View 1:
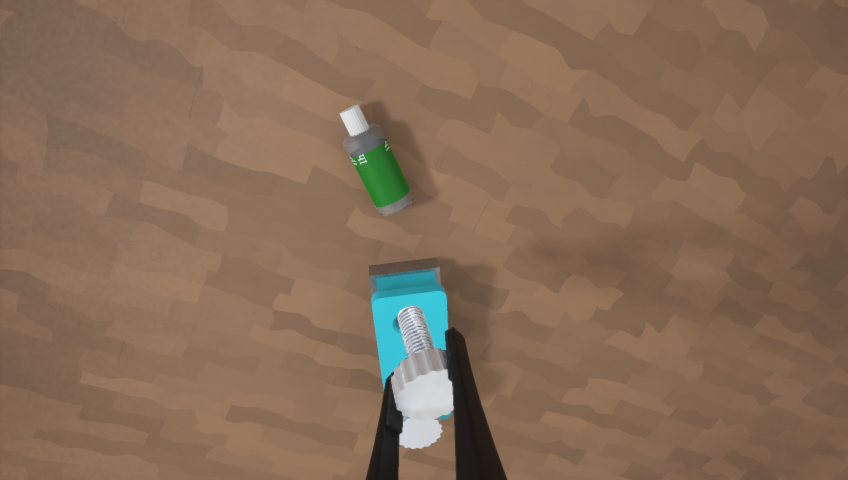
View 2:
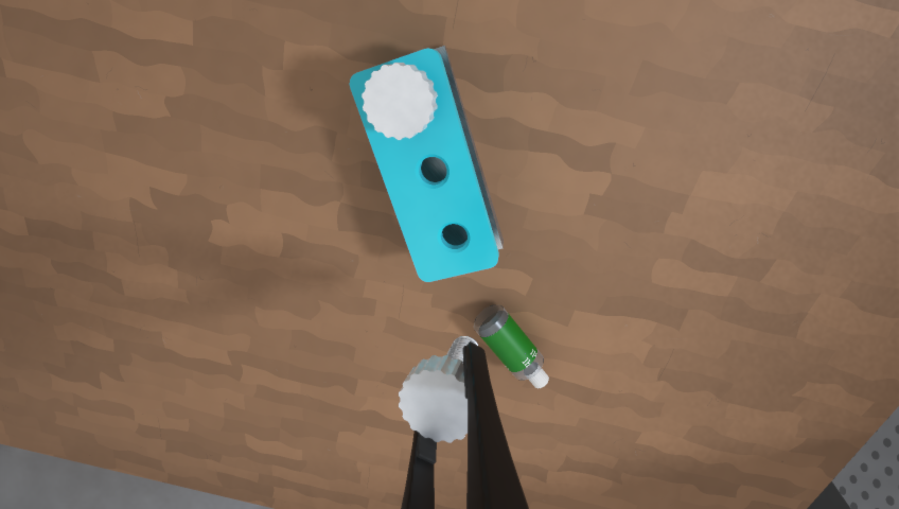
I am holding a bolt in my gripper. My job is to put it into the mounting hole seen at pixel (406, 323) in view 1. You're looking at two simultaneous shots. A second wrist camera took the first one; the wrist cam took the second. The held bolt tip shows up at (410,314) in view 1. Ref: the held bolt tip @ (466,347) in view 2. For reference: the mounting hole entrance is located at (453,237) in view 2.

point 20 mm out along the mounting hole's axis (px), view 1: (410,347)
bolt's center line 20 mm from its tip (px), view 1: (420,348)
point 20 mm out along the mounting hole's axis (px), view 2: (447,253)
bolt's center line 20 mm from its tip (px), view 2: (454,371)
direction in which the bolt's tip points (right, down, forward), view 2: [0.25, -0.29, 0.92]
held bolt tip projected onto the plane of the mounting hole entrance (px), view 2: (474,303)
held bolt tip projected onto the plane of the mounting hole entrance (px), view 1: (402,268)

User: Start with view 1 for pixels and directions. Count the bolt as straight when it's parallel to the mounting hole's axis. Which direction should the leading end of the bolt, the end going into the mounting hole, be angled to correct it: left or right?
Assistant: right

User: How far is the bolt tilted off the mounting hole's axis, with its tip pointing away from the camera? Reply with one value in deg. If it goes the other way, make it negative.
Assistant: -7

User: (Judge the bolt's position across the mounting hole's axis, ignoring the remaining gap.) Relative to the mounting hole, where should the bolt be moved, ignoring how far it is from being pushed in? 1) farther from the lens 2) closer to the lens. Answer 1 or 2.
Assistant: 1

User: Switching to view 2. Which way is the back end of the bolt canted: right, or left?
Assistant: It's canted left.

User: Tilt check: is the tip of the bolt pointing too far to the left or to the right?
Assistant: right
